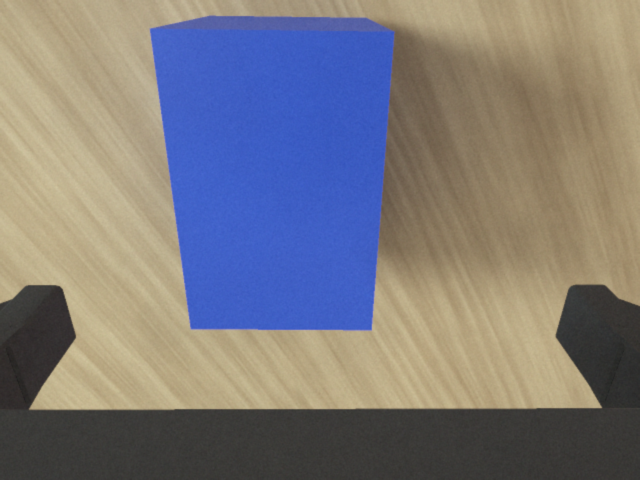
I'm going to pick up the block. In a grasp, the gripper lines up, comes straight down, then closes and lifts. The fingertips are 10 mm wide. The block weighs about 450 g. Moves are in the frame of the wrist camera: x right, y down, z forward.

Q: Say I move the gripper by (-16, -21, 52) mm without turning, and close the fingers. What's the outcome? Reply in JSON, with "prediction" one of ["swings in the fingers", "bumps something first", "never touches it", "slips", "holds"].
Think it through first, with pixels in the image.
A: Open fingertips: (106, 218) and (421, 218)
Their height above the table: 84 mm
Way in: clear.
Between the pads: nothing. They close 4 mm short of it.
Answer: {"prediction": "never touches it"}

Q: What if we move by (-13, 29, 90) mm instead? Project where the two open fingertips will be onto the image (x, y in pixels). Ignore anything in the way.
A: (158, 354) and (410, 353)

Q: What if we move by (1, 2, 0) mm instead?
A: (78, 323) and (568, 322)
